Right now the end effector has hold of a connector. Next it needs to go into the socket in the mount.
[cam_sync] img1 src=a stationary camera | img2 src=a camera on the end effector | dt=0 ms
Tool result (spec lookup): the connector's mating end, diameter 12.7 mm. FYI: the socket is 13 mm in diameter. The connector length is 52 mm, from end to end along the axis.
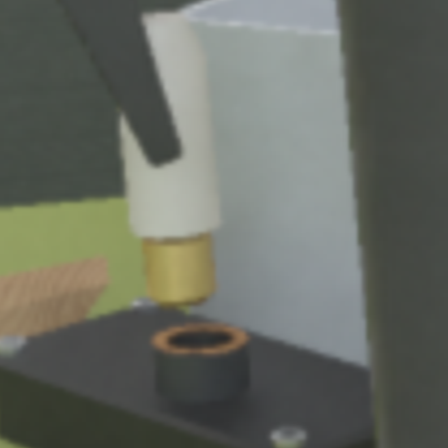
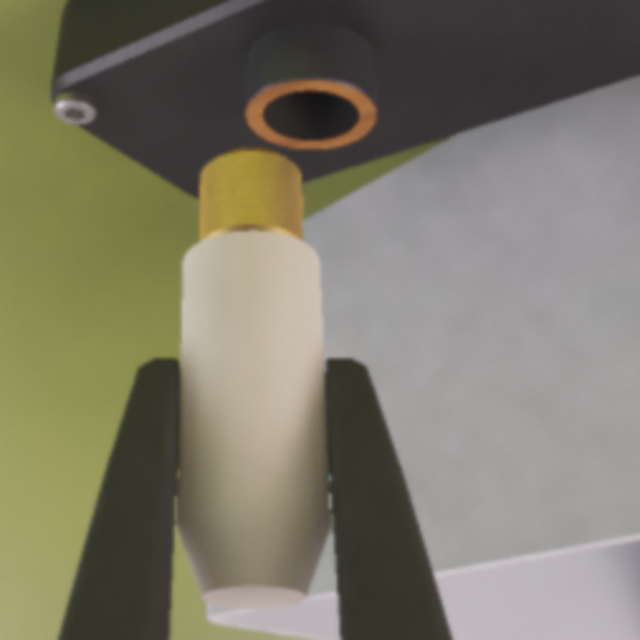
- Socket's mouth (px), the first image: (200, 339)
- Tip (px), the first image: (183, 301)
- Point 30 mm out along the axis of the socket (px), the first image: (193, 181)
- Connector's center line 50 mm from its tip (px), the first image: (157, 30)
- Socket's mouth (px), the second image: (310, 116)
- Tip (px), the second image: (250, 165)
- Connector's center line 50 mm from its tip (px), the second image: (254, 576)
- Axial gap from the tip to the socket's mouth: 9.8 mm
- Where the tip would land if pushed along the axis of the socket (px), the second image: (253, 101)
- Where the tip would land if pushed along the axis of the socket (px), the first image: (185, 353)
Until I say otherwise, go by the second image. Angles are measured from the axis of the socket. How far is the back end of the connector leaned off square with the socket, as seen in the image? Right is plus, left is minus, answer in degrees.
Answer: 2°
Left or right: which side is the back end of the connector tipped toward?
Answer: Right
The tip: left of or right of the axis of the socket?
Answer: Left
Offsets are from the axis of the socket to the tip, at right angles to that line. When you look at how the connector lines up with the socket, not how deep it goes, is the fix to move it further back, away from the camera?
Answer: Yes
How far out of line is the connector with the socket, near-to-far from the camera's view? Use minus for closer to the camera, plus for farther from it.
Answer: -3.3 mm
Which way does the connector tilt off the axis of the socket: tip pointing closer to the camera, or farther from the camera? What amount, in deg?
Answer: Farther, 3°
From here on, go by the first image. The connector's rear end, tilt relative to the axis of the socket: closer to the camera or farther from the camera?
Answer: Farther
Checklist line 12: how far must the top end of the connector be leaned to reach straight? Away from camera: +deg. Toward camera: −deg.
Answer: -2°
